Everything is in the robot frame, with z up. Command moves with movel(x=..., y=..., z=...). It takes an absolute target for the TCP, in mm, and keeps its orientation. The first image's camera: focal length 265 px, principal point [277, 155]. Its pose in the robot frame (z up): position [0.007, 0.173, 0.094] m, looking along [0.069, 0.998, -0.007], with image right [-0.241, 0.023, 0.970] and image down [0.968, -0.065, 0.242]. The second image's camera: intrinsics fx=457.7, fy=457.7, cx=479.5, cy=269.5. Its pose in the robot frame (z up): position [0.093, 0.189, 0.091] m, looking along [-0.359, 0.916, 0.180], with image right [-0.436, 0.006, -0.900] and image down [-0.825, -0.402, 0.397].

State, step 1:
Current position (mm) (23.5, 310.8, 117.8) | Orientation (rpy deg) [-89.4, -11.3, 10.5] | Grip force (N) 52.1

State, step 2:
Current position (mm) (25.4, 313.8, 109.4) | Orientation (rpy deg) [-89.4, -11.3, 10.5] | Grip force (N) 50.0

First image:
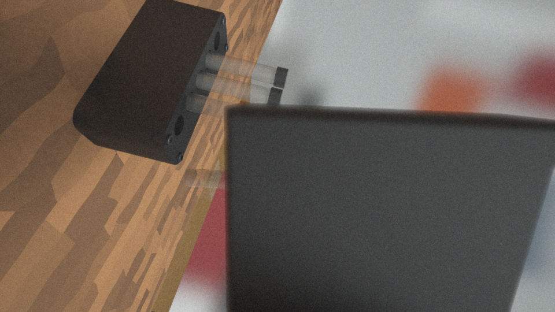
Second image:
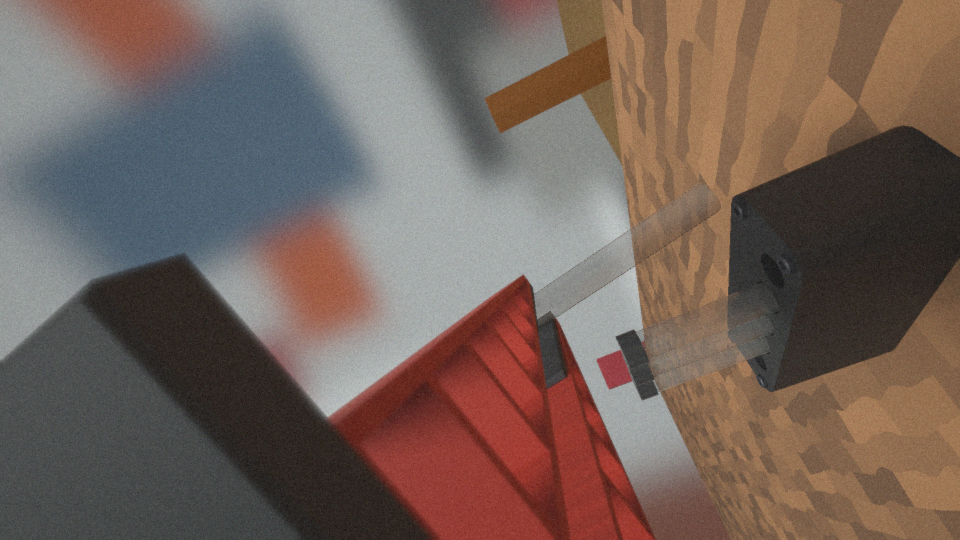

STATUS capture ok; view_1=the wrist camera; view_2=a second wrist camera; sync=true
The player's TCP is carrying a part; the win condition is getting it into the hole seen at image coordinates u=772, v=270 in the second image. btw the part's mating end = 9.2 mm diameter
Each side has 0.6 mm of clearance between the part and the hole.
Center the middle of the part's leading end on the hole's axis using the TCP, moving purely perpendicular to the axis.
movel(x=0.0, y=308.3, z=109.4)
